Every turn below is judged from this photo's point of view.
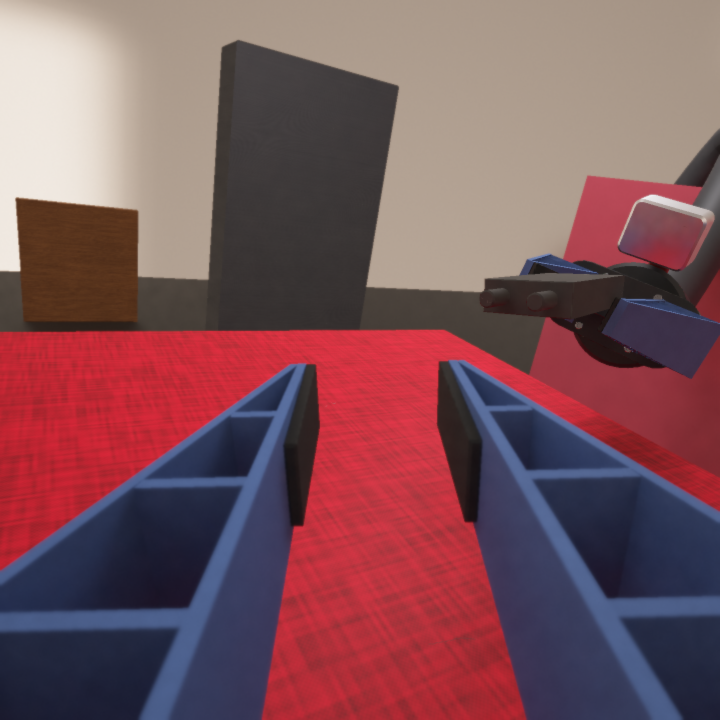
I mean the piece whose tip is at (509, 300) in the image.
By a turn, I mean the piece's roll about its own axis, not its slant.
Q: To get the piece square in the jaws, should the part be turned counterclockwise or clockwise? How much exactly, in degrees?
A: Clockwise, 20.8°

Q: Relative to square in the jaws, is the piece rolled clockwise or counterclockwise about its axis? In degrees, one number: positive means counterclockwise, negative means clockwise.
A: 20.8
